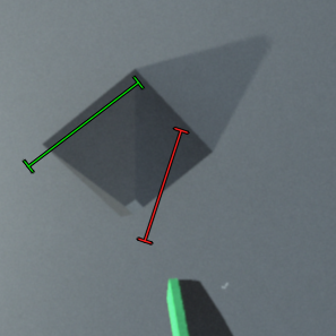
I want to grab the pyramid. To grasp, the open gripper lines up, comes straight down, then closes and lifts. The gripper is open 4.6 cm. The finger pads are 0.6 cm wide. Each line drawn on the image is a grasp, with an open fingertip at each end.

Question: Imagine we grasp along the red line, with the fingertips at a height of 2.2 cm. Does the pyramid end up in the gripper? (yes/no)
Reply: no
